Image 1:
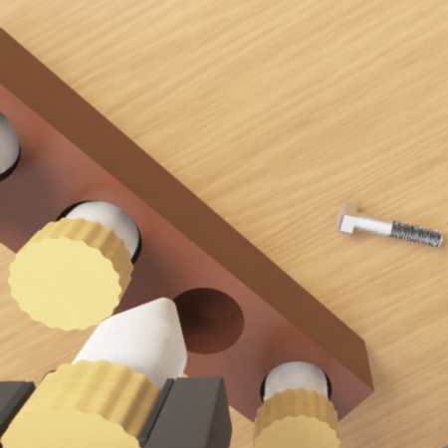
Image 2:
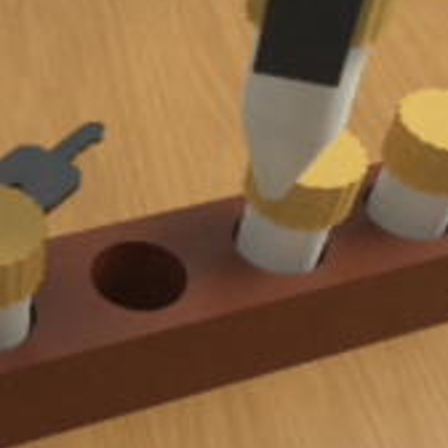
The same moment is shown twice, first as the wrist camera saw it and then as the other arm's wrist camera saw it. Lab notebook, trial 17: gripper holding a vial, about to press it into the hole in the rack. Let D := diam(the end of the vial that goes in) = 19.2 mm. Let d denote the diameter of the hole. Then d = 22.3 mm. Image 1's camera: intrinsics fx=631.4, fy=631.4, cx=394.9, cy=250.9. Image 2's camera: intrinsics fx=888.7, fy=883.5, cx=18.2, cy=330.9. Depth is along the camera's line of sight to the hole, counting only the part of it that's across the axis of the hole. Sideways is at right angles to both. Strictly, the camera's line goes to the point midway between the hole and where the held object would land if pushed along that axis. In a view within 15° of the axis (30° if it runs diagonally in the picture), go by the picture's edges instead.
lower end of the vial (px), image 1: x=165, y=306
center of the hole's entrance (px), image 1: x=204, y=321
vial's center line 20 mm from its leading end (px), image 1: x=135, y=360
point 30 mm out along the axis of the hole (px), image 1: x=189, y=383
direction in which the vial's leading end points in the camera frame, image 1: [-0.02, -0.46, 0.89]
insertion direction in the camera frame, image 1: [-0.15, -0.41, 0.90]
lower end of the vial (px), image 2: x=270, y=193
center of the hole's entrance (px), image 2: x=138, y=275
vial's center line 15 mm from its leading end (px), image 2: x=288, y=125
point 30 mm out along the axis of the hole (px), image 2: x=158, y=173
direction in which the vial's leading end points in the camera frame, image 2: [-0.03, 0.74, 0.67]
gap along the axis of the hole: 31 mm
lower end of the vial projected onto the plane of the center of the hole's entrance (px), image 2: x=236, y=296
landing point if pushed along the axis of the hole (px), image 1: x=185, y=252
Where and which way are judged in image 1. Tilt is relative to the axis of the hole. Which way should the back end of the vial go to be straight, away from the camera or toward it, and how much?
Toward the camera, 6 degrees.
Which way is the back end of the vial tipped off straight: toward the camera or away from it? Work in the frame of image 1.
The back end is tipped away from the camera.
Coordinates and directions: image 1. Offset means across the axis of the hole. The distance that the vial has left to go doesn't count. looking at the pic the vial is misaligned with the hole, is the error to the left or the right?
to the left
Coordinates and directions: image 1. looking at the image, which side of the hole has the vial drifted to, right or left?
left
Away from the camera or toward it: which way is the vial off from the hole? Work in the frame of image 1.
toward
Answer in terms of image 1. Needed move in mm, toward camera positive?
-20 mm
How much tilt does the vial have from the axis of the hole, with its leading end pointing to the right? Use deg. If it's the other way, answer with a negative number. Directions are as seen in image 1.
6
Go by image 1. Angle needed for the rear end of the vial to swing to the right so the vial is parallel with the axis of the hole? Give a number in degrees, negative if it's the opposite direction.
6
